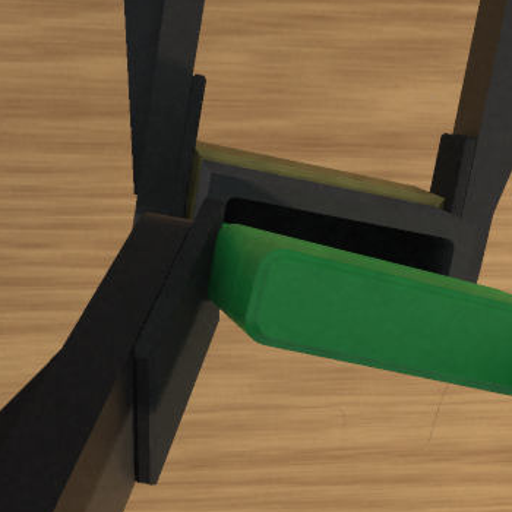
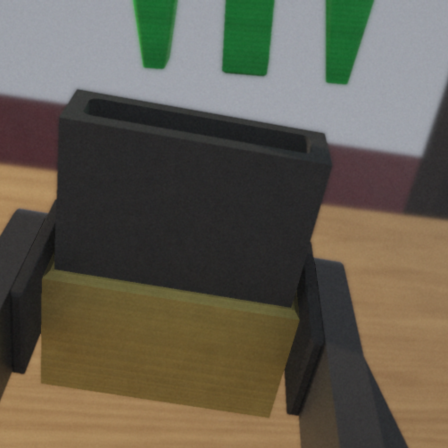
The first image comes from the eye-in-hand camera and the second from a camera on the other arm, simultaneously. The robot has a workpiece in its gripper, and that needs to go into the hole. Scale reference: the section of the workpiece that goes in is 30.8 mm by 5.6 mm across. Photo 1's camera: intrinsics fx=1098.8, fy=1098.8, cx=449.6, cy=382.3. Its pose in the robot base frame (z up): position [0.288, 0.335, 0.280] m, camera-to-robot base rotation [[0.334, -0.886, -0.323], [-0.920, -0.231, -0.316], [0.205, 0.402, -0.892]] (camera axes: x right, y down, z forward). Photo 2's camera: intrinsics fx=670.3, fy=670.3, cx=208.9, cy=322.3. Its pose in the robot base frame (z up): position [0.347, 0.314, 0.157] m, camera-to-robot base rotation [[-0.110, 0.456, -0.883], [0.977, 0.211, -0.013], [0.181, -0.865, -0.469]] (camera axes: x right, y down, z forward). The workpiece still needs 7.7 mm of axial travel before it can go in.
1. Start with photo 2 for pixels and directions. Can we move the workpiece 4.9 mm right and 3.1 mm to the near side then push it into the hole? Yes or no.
No. That move goes the wrong way. Tilt the workpiece's back end 6.8° right and 2.8° to the far side, pivoting on its leading end. Roll it 4.0° counterclockwise, as seen from its back end. Shift the workpiece 4.9 mm left and 3.1 mm to the near side. Then slide it straight in.
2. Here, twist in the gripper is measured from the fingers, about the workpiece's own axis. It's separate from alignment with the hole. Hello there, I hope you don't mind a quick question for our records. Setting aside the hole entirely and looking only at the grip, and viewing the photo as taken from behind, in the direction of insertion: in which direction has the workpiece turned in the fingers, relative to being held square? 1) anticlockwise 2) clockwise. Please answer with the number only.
2
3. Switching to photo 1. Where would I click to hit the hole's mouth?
[340, 242]
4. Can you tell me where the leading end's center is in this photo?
[308, 266]
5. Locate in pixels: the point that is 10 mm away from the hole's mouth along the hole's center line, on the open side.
[353, 253]
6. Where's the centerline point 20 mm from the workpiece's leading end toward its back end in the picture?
[354, 291]
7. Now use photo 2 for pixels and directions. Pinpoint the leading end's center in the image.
[245, 69]
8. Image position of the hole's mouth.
[200, 125]
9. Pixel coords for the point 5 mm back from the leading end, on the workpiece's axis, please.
[248, 31]
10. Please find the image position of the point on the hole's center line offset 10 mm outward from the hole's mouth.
[211, 51]
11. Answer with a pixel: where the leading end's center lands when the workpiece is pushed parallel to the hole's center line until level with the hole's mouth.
[235, 123]
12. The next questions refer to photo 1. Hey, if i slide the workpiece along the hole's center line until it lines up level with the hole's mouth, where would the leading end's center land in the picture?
[300, 257]
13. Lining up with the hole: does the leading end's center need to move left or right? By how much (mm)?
5.5 mm right
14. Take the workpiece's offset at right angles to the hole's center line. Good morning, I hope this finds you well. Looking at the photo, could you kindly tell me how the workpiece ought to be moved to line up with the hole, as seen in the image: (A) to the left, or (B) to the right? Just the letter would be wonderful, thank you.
B
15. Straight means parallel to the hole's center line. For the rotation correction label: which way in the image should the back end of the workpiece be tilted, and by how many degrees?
Left, 7.3°
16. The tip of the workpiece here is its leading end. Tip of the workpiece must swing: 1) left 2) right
2
